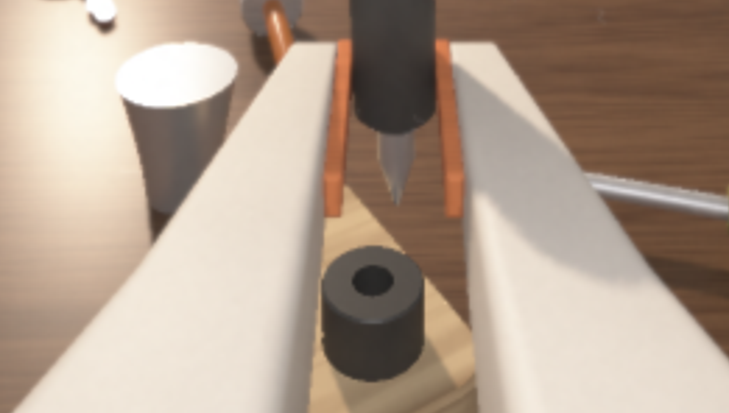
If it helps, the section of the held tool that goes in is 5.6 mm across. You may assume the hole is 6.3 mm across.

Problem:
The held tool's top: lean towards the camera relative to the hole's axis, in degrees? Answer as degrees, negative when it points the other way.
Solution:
2.5
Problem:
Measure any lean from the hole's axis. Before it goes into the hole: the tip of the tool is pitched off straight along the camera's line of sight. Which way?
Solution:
Away from the lens
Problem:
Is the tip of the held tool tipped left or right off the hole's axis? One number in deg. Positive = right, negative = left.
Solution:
1.3
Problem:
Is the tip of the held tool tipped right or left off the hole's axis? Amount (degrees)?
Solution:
right, 1.3°
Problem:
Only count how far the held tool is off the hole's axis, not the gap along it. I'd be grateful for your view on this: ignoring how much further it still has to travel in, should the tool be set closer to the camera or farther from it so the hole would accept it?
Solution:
closer
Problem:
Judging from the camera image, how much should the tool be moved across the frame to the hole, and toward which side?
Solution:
3.7 mm toward the left
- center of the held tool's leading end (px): (397, 203)
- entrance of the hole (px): (372, 280)
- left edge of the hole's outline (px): (351, 280)
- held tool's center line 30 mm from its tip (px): (392, 21)
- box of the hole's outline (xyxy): [352, 265, 393, 296]
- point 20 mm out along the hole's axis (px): (372, 161)
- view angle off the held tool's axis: 50.4°
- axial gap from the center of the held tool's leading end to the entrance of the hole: 12.3 mm
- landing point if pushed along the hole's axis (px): (397, 275)
